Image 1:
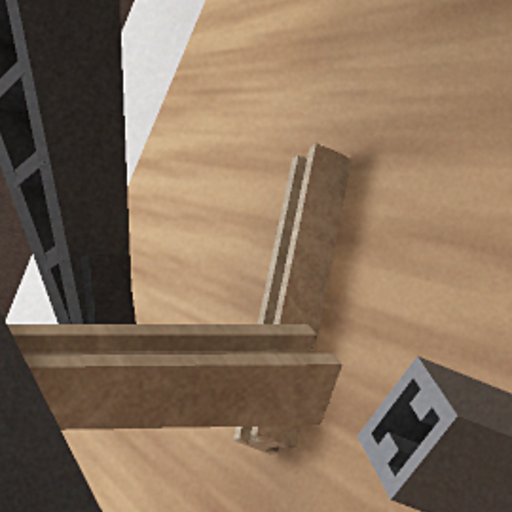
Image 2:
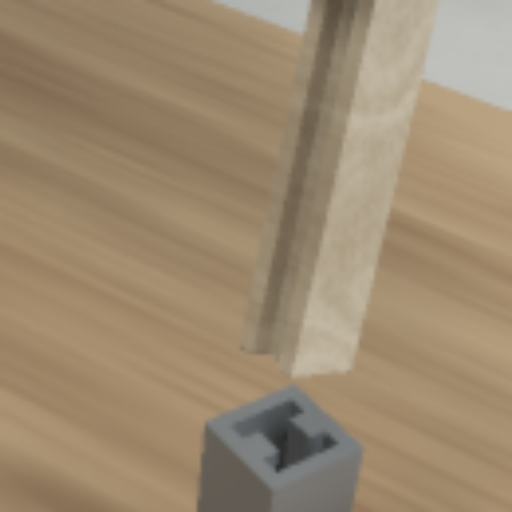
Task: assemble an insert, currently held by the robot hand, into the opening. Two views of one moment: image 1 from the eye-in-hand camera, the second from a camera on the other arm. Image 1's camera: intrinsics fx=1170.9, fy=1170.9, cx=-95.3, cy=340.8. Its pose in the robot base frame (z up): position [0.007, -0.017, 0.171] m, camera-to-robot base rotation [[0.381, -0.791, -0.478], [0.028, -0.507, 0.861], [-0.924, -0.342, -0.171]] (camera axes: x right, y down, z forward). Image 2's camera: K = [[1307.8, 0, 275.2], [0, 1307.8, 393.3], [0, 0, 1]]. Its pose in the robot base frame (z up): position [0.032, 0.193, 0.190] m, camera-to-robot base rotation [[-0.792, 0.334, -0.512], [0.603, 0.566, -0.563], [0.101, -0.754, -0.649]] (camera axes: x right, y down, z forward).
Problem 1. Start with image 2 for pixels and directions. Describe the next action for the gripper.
Swing the insert's tail end 4 degrees left and 20 degrees to the near side, pivoting on its tip. Move the insert 2.3 mm to the far side. Then push it straight in.
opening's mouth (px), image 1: (404, 426)
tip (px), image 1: (316, 374)
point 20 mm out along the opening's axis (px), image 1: (267, 373)
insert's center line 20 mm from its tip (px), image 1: (167, 375)
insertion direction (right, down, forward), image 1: [0.92, 0.34, 0.17]
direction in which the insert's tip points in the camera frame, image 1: [0.98, 0.00, 0.19]
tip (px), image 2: (294, 361)
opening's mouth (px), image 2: (284, 434)
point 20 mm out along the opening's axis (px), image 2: (303, 302)
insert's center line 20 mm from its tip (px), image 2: (332, 189)
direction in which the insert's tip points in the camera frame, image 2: [-0.20, 0.91, 0.35]
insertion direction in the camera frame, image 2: [-0.10, 0.75, 0.65]
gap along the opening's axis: 13.4 mm
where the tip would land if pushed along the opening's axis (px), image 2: (282, 447)
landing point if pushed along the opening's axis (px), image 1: (407, 409)
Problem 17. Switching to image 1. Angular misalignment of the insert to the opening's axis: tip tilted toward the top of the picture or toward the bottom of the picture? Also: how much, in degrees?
up, 20 degrees
